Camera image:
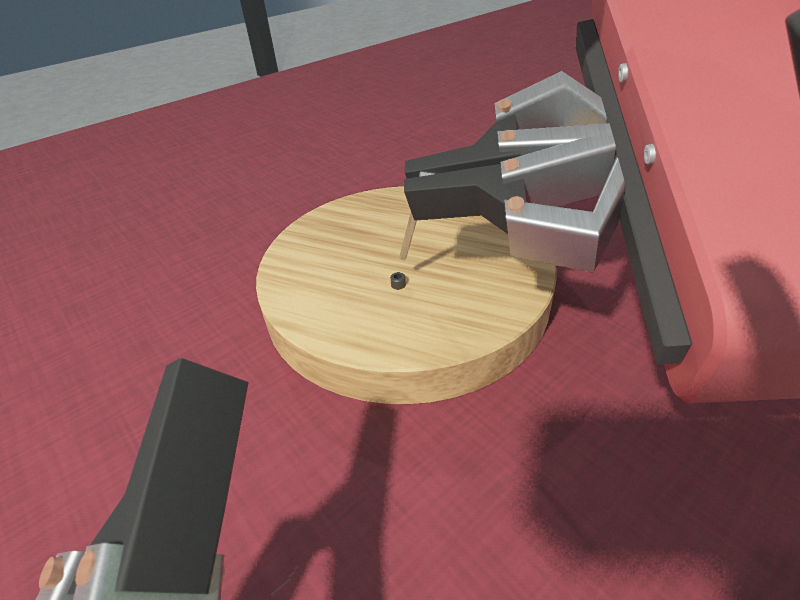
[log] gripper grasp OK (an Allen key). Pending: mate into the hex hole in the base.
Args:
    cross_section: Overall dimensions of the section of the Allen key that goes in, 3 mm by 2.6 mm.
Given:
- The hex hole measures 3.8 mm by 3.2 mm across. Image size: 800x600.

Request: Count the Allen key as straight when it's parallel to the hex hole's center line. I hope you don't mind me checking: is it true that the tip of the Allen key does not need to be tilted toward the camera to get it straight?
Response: No

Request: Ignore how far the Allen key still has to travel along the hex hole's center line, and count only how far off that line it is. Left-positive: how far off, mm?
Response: -2.5 mm

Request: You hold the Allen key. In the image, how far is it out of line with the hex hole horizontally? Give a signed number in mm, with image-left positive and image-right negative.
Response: -2.5 mm

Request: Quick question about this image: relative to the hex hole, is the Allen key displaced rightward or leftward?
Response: It's displaced rightward.

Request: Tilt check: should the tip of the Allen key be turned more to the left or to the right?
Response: right

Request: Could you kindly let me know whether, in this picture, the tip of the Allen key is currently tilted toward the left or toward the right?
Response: The tip is tilted toward the left.
